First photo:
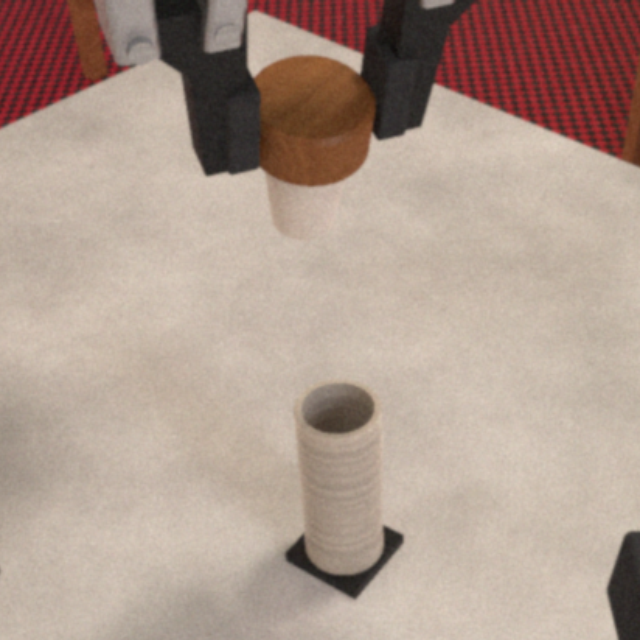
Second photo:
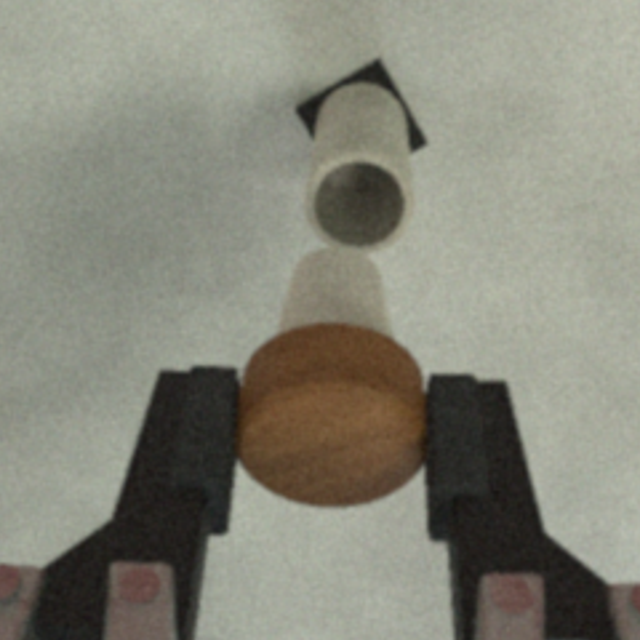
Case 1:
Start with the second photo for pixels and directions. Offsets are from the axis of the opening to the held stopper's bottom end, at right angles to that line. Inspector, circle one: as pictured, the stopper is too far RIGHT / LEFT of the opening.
Left

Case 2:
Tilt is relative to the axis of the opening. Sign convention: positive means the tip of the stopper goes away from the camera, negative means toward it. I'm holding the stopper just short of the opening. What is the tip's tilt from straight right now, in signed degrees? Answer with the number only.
-16

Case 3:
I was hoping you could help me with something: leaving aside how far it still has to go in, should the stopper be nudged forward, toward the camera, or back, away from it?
back

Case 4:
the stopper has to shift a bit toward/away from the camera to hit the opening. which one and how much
away, 7.9 mm
